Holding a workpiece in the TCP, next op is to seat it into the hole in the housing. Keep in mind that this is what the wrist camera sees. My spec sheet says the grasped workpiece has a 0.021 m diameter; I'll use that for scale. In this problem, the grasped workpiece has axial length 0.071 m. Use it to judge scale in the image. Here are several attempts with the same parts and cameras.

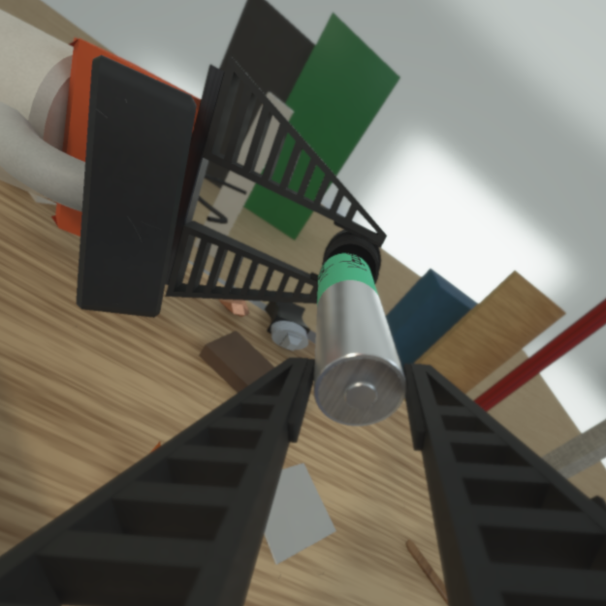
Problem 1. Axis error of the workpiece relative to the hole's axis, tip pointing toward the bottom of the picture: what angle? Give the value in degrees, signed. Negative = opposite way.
-6
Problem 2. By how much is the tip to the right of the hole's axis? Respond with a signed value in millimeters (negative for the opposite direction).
-1.1
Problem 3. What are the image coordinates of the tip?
(344, 279)
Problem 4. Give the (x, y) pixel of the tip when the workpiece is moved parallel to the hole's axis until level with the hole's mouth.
(347, 266)
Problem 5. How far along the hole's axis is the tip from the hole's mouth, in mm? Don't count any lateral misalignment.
Can't tell exactly when looking along the axis: roughly 14 to 31 mm. A side view would help.

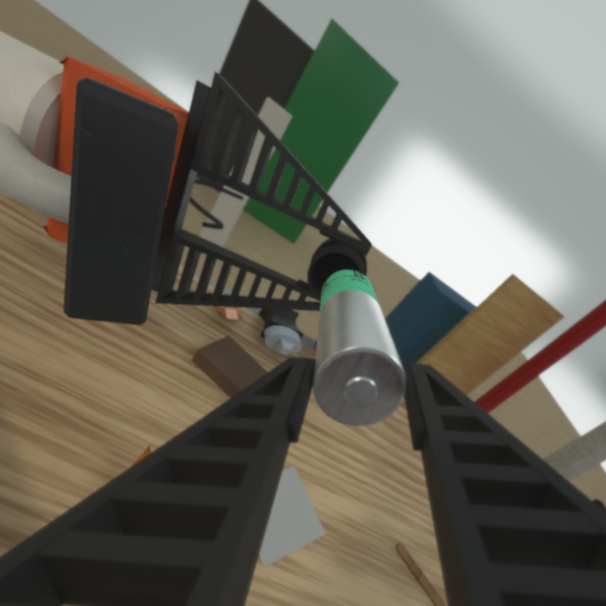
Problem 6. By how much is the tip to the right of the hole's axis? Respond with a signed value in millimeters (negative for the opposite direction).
6.9
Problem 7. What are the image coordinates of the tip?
(347, 295)
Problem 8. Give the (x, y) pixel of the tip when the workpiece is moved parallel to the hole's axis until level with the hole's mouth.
(350, 280)
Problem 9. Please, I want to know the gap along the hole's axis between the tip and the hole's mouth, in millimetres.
22.5 mm

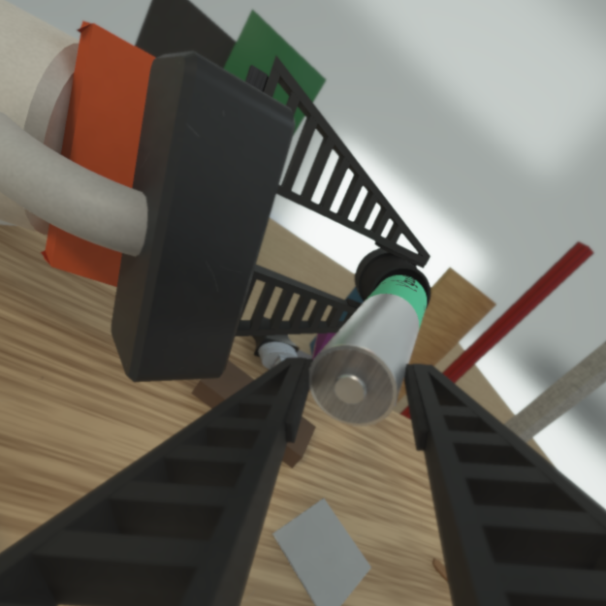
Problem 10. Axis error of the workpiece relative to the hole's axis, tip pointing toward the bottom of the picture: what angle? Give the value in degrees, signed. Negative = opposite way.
2
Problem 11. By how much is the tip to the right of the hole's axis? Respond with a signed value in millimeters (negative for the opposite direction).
-1.8
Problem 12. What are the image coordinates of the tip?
(399, 301)
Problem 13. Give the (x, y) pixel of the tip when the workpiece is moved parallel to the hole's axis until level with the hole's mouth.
(396, 296)
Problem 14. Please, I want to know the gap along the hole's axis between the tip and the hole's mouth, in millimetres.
5.6 mm

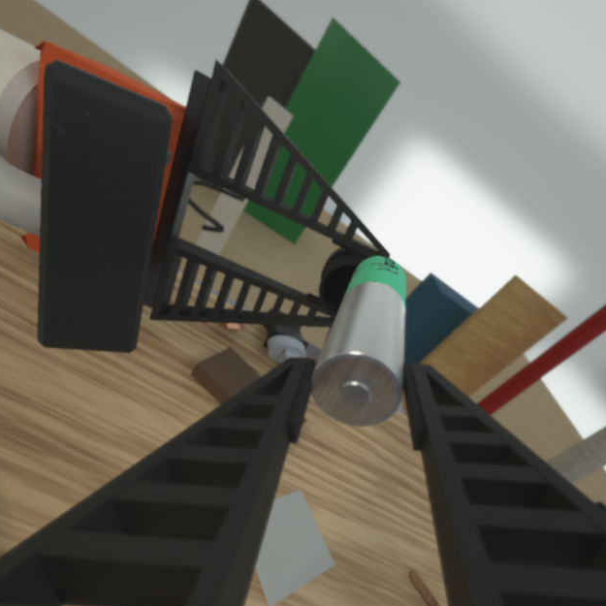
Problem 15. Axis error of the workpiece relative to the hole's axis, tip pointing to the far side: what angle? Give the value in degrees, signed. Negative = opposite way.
-6
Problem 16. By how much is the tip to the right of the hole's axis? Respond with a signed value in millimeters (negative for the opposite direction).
11.5
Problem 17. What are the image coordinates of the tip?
(378, 281)
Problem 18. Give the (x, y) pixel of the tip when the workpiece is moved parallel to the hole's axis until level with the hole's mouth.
(378, 279)
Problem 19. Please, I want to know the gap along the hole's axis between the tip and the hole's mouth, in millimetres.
4.0 mm

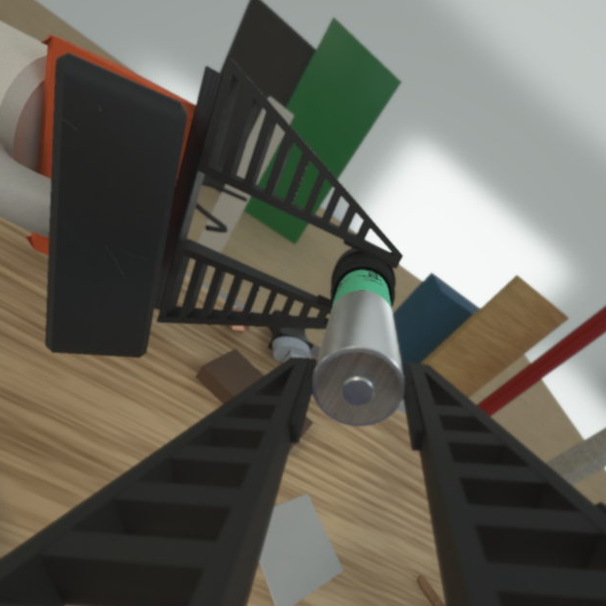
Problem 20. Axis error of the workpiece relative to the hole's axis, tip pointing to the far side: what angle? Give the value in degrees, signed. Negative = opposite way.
0
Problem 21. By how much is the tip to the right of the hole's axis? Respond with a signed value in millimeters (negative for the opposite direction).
0.0
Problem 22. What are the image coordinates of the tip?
(362, 295)
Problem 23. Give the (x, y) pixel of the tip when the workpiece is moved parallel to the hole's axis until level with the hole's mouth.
(362, 295)
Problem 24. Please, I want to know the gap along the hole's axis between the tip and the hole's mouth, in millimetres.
0.1 mm
